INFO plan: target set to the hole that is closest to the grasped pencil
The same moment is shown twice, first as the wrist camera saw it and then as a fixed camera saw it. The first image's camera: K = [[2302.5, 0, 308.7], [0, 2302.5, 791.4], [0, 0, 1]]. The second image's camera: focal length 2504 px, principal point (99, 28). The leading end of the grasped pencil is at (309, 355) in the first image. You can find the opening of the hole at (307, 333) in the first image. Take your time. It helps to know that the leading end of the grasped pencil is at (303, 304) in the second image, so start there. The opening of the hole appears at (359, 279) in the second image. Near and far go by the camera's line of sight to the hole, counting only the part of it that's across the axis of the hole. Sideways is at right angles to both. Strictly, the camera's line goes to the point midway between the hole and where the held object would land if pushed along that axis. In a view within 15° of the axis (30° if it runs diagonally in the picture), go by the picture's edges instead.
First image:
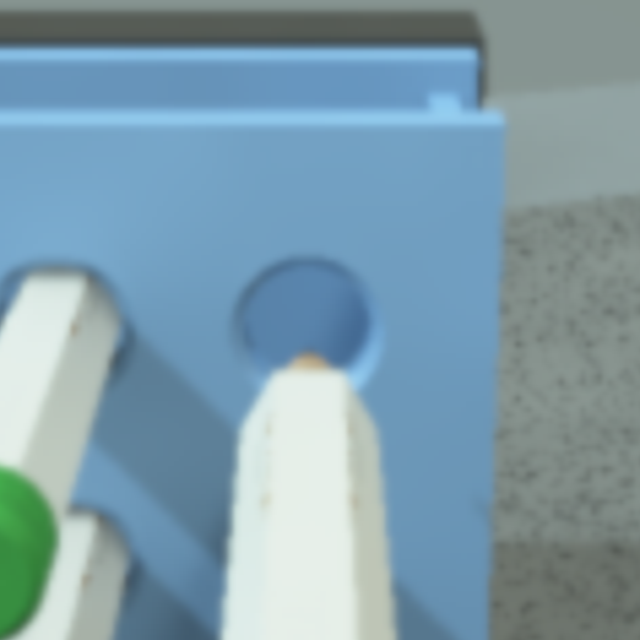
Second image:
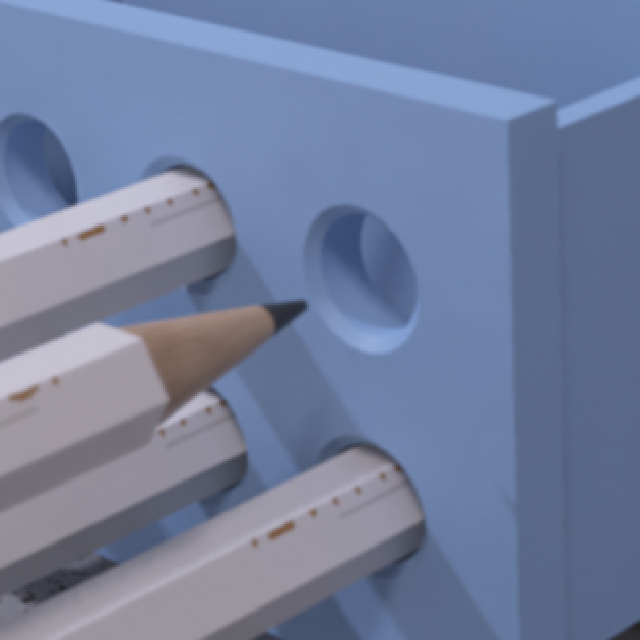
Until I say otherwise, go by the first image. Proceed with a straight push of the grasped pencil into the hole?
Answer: Yes. It's lined up and straight, so guide it straight in.
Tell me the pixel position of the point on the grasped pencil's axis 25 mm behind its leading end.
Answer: (309, 444)
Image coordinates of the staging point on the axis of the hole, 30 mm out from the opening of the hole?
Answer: (306, 435)
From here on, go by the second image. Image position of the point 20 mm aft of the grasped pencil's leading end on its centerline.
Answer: (134, 378)
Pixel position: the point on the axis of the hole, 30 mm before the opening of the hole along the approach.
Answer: (109, 387)
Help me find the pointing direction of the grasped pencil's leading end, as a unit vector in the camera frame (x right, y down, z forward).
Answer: [0.74, -0.23, 0.64]
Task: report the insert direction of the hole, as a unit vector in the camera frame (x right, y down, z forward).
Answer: [0.74, -0.23, 0.63]
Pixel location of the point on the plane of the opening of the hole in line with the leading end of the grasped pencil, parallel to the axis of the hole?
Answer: (361, 279)
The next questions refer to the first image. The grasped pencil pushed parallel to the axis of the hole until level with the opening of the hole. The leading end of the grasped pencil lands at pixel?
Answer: (309, 333)
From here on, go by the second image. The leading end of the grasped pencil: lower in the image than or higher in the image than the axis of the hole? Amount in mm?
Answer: 0.1 mm lower
